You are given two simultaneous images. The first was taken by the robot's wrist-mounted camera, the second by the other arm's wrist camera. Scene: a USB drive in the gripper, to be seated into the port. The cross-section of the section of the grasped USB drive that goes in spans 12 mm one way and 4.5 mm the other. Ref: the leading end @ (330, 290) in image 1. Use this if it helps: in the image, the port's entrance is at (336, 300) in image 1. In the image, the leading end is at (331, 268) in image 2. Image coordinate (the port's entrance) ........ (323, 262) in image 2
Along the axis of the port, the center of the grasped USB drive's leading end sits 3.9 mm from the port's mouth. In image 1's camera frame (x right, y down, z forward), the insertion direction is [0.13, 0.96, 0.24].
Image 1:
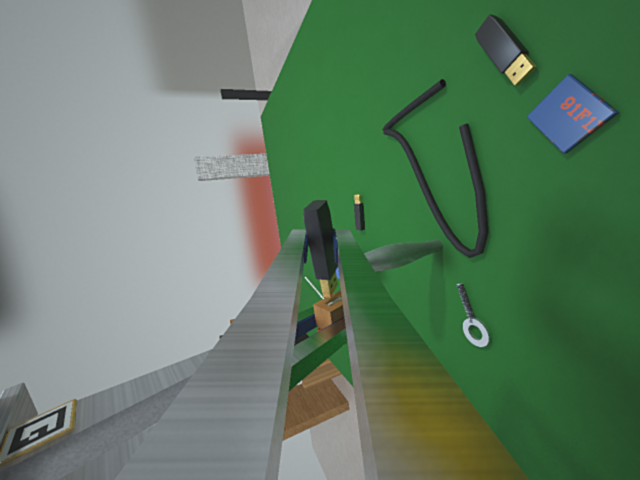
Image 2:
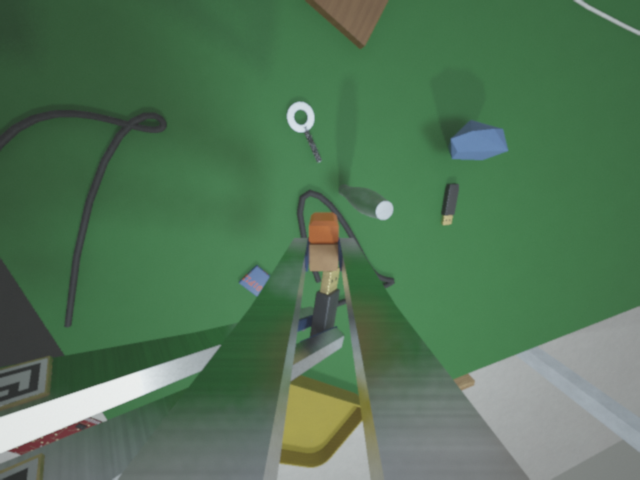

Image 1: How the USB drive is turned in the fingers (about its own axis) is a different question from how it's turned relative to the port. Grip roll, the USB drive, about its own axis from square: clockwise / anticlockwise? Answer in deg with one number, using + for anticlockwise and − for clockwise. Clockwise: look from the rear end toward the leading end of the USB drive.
-22
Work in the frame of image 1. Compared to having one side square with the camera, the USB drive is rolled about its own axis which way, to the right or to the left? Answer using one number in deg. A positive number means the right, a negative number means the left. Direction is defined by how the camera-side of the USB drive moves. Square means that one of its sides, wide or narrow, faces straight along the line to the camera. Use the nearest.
-26
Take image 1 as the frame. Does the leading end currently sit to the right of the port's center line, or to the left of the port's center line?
left
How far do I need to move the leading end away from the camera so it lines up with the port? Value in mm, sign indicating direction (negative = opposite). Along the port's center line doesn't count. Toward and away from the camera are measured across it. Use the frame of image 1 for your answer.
-3.8
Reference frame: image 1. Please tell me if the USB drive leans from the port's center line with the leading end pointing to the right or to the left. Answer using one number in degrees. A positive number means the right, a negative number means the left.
2
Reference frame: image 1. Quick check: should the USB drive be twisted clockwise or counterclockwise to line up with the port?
clockwise
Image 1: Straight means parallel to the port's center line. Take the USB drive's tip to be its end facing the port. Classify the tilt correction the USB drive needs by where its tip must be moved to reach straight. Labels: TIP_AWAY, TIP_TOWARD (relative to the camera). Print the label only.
TIP_TOWARD
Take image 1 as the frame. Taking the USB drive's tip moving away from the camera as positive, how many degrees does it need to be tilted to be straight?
-12°
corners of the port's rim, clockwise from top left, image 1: (323, 303), (341, 294), (347, 296), (330, 306)
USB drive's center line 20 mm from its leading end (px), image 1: (325, 259)
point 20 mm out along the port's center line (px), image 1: (331, 264)
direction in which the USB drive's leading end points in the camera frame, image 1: [0.16, 0.88, 0.44]
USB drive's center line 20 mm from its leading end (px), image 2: (326, 304)
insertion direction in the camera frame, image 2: [0.00, -0.95, -0.32]
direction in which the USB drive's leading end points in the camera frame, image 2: [0.14, -0.98, -0.16]
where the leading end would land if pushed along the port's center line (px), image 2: (331, 261)
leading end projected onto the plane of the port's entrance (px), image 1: (331, 297)
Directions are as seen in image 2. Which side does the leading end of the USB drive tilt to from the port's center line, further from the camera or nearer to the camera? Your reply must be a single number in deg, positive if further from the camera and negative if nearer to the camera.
9
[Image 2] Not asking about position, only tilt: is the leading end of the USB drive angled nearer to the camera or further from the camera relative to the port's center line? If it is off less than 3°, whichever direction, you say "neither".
further
